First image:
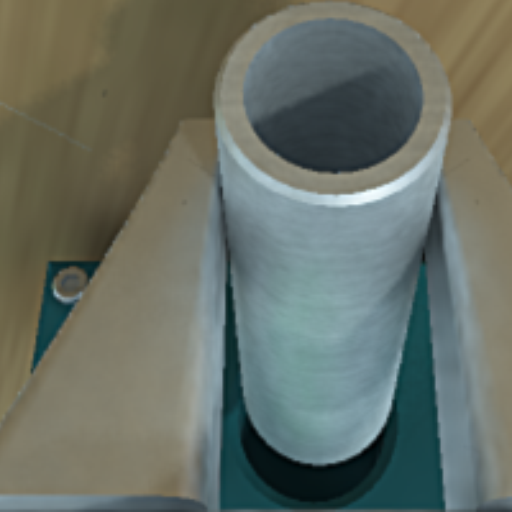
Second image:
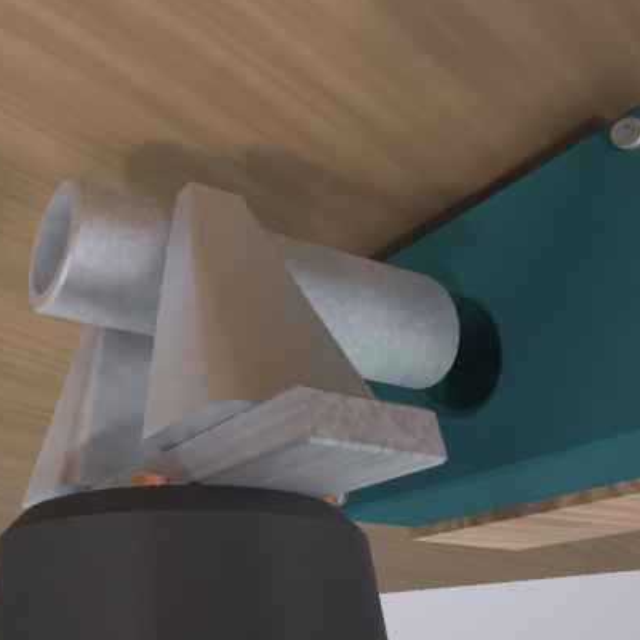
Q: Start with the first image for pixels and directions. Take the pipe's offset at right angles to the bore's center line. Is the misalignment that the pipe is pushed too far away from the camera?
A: Yes
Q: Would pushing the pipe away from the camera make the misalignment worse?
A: Yes
